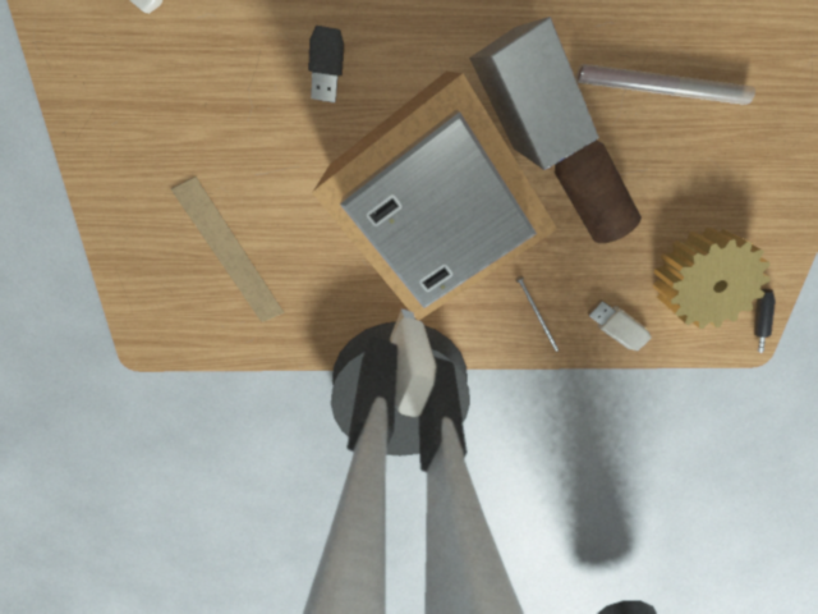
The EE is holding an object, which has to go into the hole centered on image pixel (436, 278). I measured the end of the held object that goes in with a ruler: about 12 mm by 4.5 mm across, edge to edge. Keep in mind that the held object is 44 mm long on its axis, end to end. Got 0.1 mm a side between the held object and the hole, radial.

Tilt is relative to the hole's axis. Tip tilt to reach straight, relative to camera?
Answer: 3° toward the camera.
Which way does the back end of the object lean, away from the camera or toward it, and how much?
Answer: Toward the camera, 3 degrees.
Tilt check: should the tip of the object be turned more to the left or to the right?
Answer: right
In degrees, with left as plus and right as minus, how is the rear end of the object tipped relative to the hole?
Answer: -4°
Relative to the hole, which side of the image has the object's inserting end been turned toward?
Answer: Left
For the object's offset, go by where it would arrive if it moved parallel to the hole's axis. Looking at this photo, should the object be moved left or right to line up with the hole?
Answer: It should be moved right.
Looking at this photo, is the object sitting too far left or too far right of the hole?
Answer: It's sitting too far left.
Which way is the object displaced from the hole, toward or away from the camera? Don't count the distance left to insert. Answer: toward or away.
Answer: toward
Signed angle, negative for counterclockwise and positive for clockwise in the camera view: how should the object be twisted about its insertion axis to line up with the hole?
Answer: 33°
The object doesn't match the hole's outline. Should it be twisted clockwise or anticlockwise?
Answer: clockwise
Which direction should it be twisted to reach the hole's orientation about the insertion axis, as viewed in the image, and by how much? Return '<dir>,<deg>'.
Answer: clockwise,33
